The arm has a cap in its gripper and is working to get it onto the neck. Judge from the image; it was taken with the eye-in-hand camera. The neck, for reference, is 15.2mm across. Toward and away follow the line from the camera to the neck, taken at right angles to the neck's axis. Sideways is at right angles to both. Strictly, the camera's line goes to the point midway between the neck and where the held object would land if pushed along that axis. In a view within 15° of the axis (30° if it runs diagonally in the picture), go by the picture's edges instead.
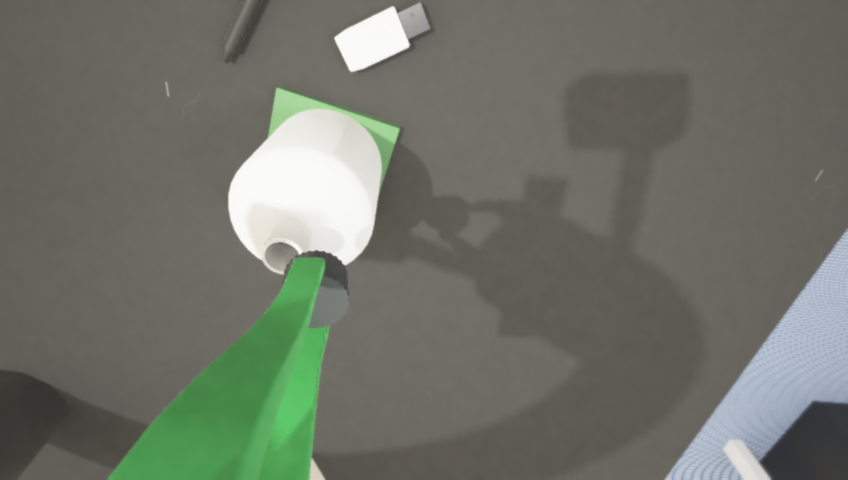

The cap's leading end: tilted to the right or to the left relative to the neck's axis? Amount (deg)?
Left, 9 deg

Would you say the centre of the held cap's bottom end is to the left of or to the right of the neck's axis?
Right

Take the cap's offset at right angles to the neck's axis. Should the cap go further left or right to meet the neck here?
left
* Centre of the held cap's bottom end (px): [316, 276]
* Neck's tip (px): [282, 257]
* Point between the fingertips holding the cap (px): [314, 290]
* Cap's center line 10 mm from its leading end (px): [315, 295]
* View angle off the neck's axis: 36 deg
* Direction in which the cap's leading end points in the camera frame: [-0.19, -0.51, 0.84]
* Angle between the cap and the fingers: 9 deg
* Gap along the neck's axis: 12 mm
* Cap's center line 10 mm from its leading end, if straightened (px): [310, 295]
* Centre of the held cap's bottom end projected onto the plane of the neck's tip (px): [322, 257]
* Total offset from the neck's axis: 14 mm
